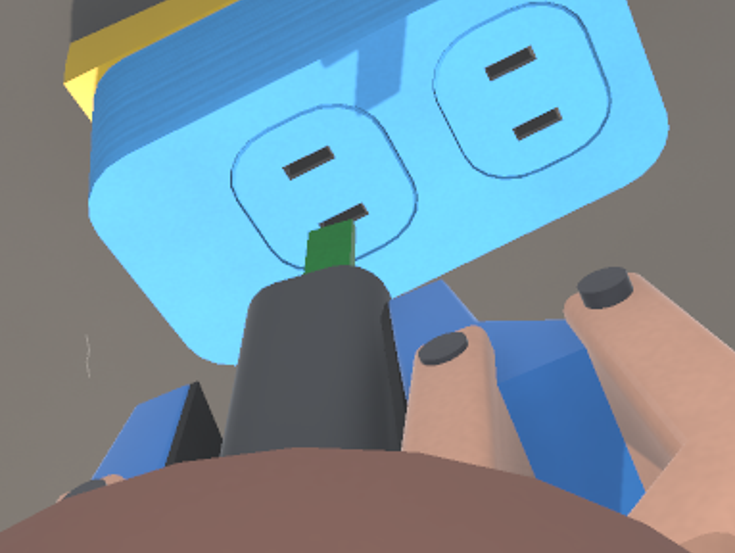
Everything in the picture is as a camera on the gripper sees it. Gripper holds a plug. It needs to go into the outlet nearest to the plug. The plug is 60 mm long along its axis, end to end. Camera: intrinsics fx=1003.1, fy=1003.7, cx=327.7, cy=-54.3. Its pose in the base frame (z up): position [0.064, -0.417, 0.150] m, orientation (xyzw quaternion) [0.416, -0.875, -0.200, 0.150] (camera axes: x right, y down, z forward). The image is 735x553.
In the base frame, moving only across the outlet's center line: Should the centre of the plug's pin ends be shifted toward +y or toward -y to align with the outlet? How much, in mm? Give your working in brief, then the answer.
Move to the right ≈ -0.2 mm, along [-0.44, -0.89, -0.09]
Move further from the camera ≈ 0.1 mm, along [-0.90, 0.44, 0.02]
y: -0.2 × -0.89 + 0.1 × 0.44 = 0.2 mm
So: +y, 0.2 mm
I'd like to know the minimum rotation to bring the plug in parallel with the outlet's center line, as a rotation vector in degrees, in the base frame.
[6, -14, -1]
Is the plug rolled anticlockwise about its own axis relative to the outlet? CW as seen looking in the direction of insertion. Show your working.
Across its leading end, its midline runs from [327, 271] to [370, 259]
Matched to the outlet, that would run from [327, 273] to [369, 258]
So it's rolled about 5° clockwise
So: no
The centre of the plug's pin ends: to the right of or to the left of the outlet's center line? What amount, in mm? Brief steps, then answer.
Leading end at [348, 265], outlet at [326, 191]
Gap along the axis ≈ 15.9 mm
Pushed straight in, it lands at [327, 190]
Its miss has a component of 1.3 px to the right
Scale that way ≈ 6.64 px/mm
Offset = 1.3 / 6.64 = 0.2 mm
So: right, 0.2 mm
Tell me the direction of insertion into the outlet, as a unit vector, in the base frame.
[0.02, 0.09, -1.00]
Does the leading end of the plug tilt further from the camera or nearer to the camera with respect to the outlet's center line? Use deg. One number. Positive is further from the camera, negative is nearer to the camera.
10
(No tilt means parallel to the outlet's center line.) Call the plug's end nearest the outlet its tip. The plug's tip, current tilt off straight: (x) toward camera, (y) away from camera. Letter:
y
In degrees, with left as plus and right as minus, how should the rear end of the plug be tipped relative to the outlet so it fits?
-11°
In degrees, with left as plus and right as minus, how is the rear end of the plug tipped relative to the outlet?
+11°
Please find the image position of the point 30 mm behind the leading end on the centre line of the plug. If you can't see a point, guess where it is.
[340, 437]
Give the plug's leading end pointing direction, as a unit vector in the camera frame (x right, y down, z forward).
[0.05, -0.32, 0.95]
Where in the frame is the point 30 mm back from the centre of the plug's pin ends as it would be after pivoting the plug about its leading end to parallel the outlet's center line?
[402, 460]
